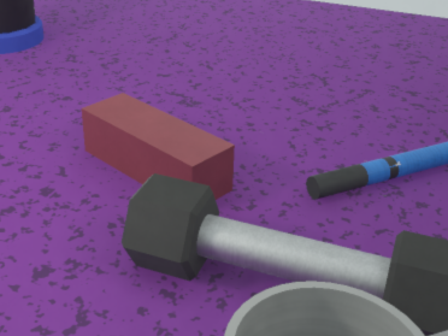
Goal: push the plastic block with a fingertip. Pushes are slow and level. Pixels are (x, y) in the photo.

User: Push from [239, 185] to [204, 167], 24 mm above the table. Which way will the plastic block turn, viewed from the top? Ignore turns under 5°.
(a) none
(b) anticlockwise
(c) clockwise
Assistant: a

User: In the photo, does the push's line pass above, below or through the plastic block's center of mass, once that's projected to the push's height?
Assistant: Through it

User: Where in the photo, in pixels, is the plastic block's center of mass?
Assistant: [154, 148]

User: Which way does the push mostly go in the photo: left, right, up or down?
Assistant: left
